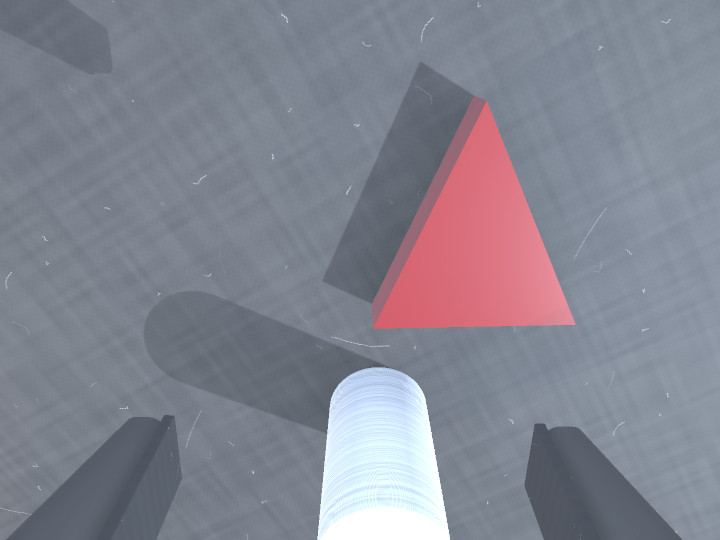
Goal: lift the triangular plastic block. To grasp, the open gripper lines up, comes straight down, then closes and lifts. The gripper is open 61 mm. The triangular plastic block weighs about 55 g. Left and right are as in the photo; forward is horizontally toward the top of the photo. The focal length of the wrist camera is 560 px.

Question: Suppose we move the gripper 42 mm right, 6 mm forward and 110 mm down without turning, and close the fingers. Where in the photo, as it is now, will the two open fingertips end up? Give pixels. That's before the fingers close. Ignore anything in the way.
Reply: (392, 225) and (565, 229)

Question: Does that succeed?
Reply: Yes

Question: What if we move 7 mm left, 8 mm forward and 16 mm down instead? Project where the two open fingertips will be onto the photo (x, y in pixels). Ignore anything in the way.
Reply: (165, 359) and (475, 366)

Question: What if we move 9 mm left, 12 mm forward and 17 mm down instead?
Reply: (152, 339) and (465, 346)

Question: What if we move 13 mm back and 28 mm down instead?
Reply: (223, 412) and (489, 418)

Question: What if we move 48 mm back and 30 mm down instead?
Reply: (237, 521) and (475, 527)

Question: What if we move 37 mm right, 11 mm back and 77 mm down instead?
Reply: (377, 310) and (574, 314)

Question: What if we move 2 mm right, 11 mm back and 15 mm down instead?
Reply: (219, 442) and (513, 449)
